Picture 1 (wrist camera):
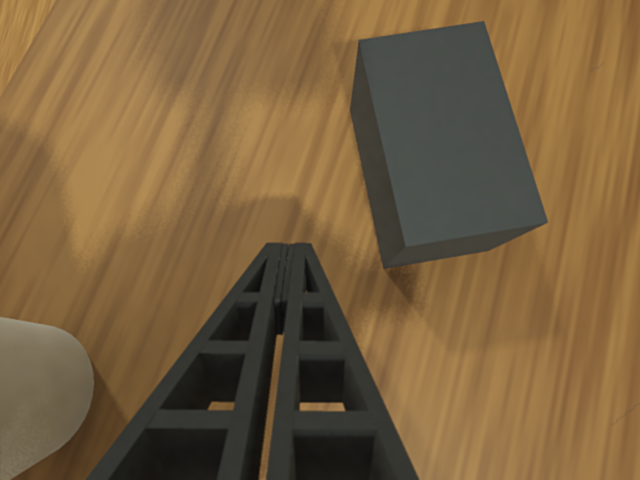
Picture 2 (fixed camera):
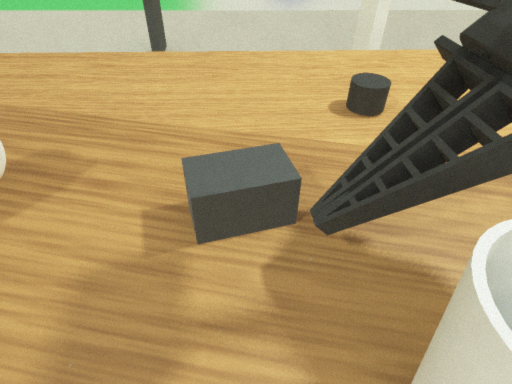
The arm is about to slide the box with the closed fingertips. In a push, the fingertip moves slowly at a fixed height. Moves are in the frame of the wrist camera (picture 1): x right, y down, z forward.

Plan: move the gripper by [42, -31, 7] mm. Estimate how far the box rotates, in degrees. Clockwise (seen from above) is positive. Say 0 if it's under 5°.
-11

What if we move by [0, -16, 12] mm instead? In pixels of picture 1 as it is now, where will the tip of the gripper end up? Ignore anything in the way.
[292, 210]

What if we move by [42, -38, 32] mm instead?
[402, 156]
